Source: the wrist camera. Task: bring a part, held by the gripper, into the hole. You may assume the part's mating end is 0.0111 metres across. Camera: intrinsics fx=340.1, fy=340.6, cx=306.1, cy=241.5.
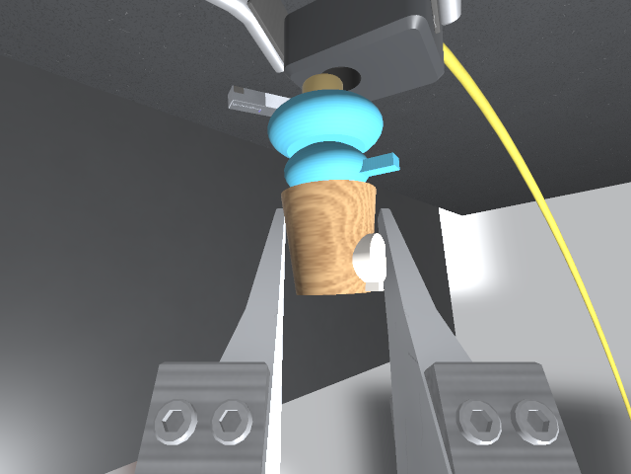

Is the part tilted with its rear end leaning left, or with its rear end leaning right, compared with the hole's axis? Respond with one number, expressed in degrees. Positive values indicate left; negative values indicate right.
-3
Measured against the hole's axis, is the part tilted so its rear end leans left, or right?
Right
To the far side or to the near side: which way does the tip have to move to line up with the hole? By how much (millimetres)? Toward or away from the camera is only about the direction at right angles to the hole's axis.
0 mm
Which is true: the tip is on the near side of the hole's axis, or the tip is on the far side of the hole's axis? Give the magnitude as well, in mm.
0 mm
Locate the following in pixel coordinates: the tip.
(322, 85)
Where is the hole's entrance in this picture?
(339, 80)
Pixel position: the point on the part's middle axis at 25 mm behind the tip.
(327, 174)
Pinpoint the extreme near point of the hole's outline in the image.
(339, 66)
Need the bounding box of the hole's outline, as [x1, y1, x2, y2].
[318, 66, 361, 92]
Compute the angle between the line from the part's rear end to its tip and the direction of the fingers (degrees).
26
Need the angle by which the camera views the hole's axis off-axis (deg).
58
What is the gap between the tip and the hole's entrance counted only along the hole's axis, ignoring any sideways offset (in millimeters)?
1
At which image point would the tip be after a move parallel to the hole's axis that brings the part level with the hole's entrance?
(322, 81)
